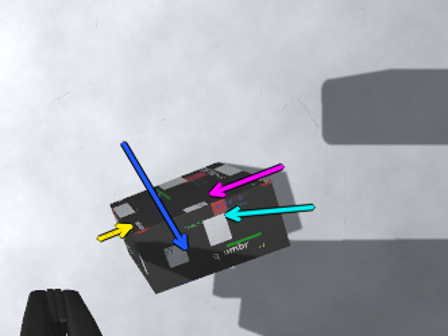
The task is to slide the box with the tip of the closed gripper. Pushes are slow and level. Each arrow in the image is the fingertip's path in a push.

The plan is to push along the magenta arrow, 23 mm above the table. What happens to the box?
It slides, and turns counterclockwise by about 15° (seen from above).

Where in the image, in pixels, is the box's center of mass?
[189, 222]

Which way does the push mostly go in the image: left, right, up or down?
left

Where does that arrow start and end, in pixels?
From [281, 166] to [211, 193]
